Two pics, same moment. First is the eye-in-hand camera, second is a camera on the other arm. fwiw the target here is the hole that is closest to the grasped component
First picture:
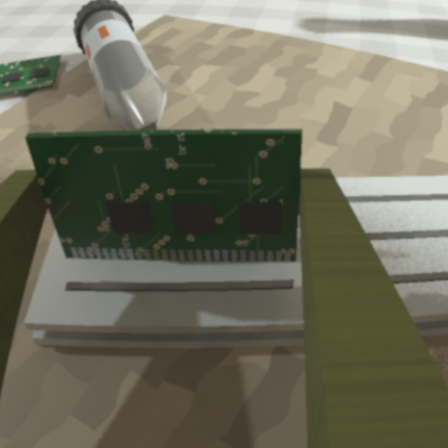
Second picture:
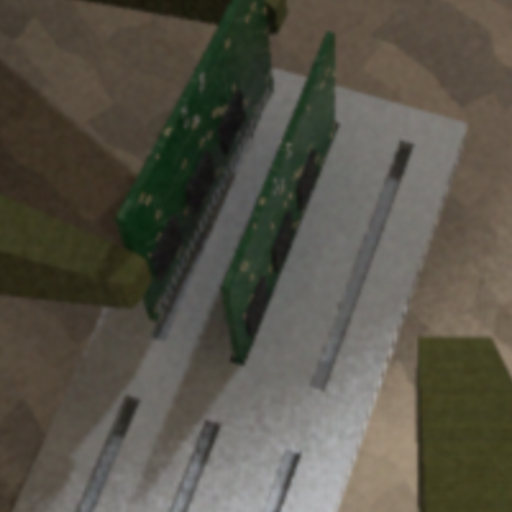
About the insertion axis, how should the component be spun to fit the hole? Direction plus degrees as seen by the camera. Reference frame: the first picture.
CCW 3.1°
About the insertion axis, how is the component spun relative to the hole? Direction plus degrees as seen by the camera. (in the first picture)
CW 3.1°
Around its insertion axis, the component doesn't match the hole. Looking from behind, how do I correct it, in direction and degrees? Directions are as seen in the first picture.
Counter-clockwise by 3.1°
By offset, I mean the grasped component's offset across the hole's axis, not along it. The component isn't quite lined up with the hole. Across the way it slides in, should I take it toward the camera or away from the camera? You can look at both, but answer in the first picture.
toward
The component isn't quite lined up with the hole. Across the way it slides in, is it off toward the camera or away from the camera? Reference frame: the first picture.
away
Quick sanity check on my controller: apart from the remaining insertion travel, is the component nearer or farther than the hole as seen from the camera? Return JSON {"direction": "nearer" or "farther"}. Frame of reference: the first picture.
{"direction": "farther"}
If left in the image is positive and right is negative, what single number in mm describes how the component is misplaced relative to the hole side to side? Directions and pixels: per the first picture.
-1.0 mm
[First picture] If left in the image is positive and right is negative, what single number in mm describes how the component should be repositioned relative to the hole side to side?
+1.0 mm
